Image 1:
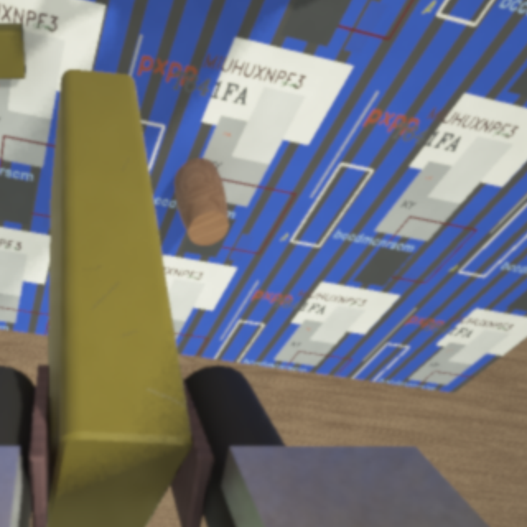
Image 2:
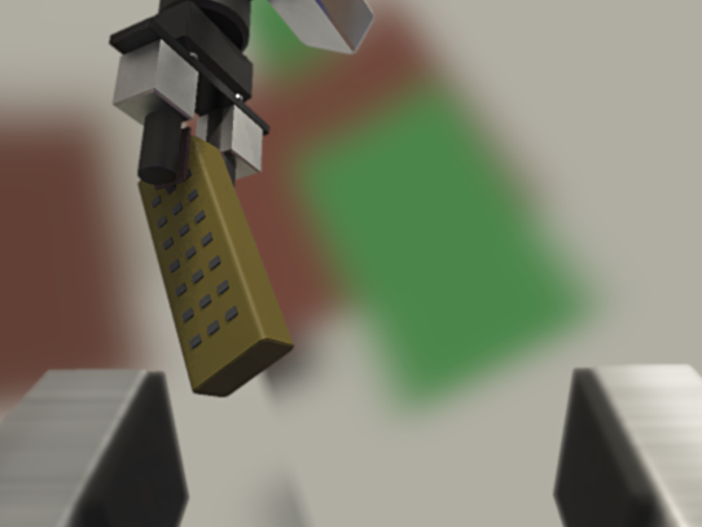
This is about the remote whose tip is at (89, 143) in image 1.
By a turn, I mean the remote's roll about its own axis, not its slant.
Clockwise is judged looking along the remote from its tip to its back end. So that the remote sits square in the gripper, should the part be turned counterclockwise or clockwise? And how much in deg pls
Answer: Clockwise, 6 deg
